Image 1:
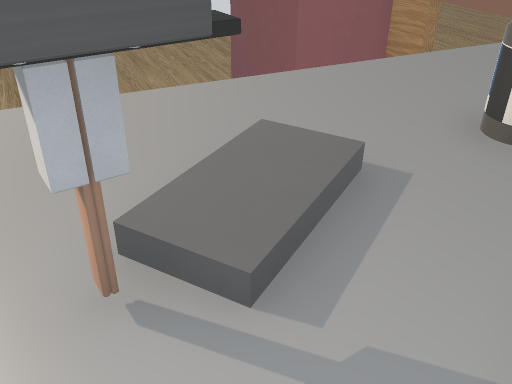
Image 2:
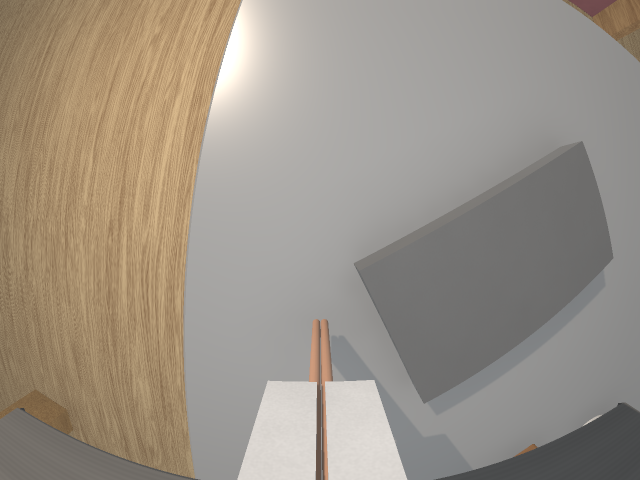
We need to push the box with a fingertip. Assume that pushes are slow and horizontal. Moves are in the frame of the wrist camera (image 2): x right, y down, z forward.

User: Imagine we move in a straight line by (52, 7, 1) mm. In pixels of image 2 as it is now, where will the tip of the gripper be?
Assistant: (426, 341)

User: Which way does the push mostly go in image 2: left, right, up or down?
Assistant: right

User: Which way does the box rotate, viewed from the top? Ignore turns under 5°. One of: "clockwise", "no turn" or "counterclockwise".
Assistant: counterclockwise
